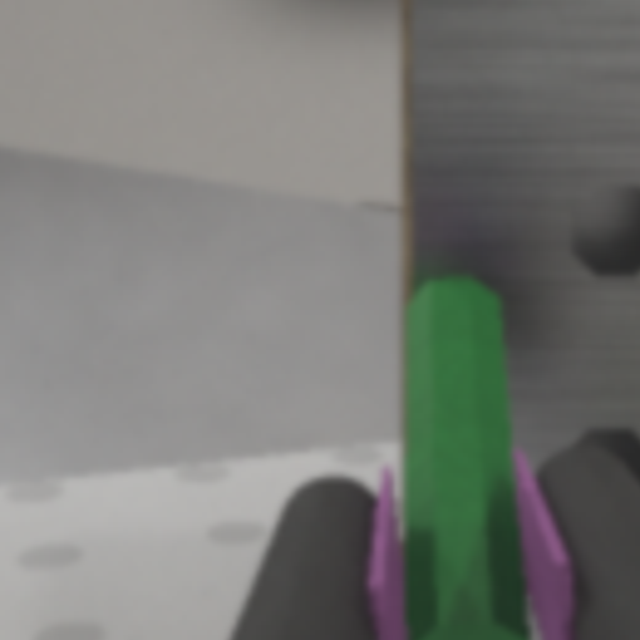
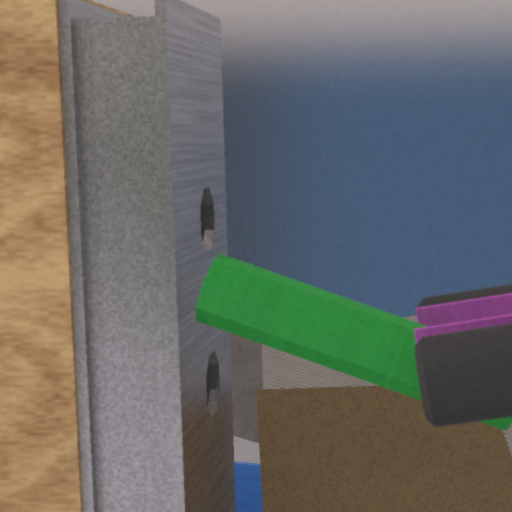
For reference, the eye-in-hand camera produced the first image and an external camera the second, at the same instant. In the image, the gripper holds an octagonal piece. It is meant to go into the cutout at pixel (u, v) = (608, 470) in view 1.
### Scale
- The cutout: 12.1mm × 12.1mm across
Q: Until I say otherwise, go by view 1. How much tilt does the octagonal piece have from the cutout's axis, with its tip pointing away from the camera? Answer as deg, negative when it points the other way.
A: -19.1
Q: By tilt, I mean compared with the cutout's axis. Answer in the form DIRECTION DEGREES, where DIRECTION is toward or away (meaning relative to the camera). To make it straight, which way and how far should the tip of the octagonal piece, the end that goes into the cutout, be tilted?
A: away 19.1
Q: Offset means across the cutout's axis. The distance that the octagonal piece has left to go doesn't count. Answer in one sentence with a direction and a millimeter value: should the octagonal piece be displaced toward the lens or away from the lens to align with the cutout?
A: It should be displaced 26.9 mm away from the lens.
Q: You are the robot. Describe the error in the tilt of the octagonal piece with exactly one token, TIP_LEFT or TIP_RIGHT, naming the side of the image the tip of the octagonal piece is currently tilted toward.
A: TIP_RIGHT
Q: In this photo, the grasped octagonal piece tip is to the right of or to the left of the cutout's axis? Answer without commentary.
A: Left
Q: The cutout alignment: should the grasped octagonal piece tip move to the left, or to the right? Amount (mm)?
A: 13.6 mm right
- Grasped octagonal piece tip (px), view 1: (453, 318)
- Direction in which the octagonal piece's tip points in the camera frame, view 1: [-0.05, -0.57, 0.82]
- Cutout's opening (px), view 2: (213, 383)
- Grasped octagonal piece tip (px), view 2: (207, 286)
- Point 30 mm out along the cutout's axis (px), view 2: (366, 384)
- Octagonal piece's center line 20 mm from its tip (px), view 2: (315, 324)
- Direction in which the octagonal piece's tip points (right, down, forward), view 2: [-0.94, -0.33, 0.05]
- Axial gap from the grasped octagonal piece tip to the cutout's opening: 4.2 mm
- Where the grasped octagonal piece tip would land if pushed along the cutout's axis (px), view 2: (184, 286)
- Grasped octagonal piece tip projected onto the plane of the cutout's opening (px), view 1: (452, 309)
